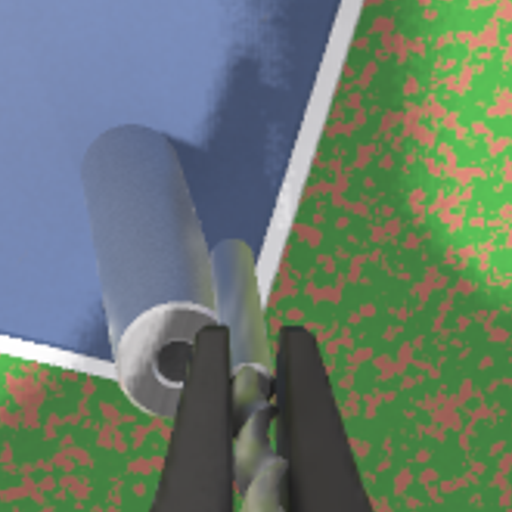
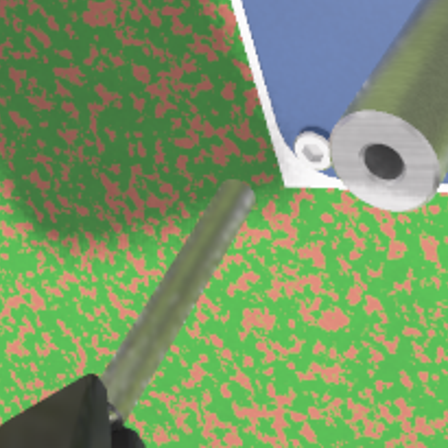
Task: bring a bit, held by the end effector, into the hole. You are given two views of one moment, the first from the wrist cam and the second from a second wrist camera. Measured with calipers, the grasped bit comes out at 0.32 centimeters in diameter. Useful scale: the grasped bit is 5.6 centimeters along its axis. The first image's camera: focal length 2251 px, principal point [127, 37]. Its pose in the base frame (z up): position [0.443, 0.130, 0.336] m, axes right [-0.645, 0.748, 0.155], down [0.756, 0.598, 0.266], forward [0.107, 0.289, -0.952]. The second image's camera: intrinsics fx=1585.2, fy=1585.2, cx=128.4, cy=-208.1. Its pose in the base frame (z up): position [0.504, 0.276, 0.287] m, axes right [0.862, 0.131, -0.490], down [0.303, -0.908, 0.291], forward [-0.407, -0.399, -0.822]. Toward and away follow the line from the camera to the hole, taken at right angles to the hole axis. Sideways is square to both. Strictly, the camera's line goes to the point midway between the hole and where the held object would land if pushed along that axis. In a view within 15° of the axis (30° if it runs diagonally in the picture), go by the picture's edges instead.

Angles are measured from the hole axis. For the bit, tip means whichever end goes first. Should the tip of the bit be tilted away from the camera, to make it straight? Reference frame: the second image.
Yes
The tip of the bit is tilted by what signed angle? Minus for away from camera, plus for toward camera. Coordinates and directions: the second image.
+3°
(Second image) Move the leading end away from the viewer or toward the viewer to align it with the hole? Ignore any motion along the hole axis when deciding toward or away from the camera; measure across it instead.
Toward
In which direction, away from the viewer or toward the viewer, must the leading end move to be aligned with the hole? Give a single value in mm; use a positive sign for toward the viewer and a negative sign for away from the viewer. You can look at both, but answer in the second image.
7.1
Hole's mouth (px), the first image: [178, 363]
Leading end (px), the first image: [231, 257]
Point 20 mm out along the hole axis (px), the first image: [207, 475]
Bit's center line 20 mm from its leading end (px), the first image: [245, 356]
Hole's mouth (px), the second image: [381, 164]
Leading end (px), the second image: [239, 192]
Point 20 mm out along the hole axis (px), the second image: [288, 317]
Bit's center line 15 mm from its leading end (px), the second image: [163, 316]
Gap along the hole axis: 5.2 mm
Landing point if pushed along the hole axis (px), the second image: [264, 157]
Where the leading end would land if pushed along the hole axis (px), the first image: [223, 234]
